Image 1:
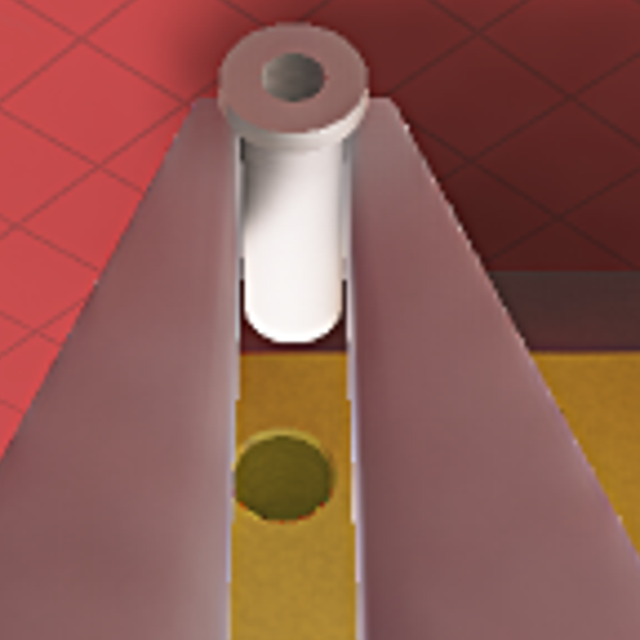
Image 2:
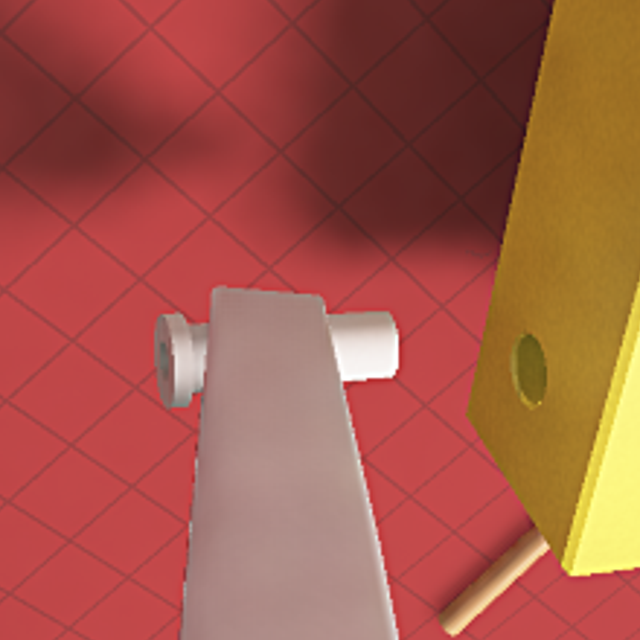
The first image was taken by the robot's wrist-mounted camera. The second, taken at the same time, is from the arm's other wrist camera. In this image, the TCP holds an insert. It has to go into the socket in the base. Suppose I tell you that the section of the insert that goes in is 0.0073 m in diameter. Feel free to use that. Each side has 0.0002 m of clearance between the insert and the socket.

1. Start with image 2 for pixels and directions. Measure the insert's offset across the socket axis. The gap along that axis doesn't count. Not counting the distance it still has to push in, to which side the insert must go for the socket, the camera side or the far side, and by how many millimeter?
To the camera side, 4.0 mm.

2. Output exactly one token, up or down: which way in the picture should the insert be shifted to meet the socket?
down
